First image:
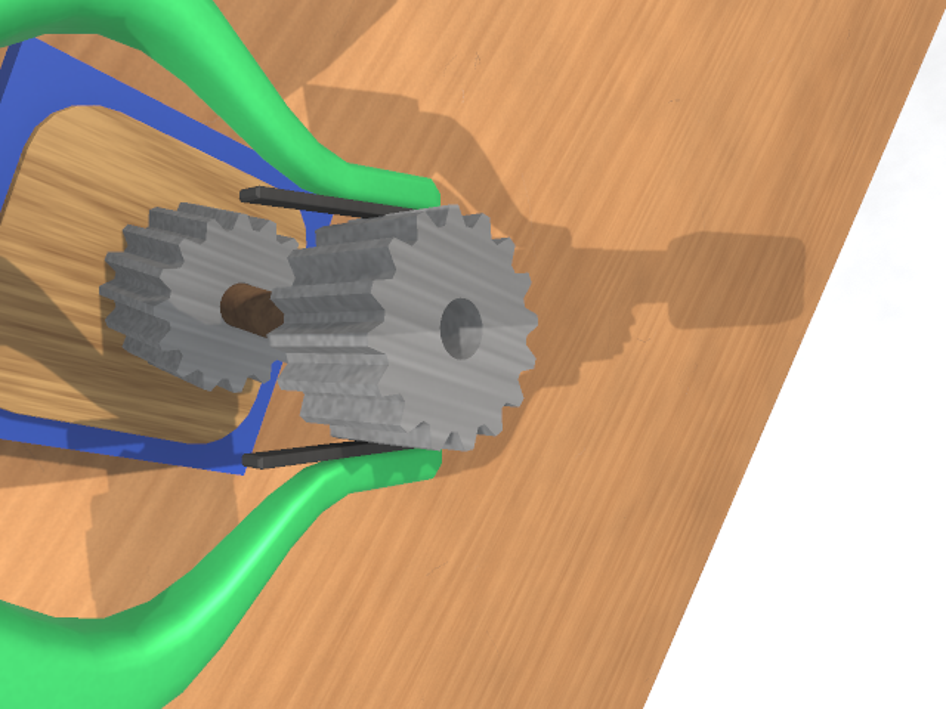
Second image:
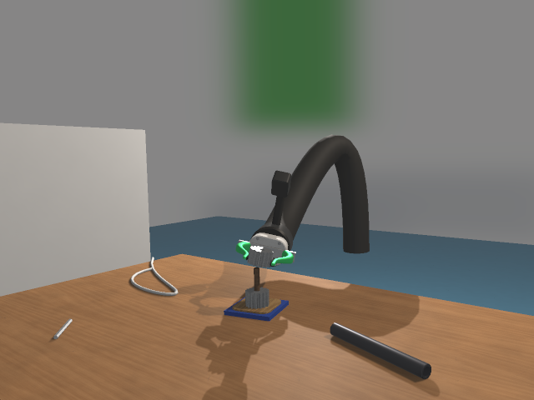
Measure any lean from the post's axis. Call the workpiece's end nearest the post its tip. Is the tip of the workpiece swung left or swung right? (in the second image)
It's swung left.

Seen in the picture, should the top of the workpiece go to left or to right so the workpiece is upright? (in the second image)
left

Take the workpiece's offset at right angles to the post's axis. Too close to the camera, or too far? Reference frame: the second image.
Too far.

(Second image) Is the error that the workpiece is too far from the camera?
Yes

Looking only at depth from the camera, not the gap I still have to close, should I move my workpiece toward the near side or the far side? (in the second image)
Toward the near side.

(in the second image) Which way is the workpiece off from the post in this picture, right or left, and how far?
Right, 3.2 mm

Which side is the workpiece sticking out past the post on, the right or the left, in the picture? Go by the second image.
right

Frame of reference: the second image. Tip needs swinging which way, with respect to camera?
Toward the camera.
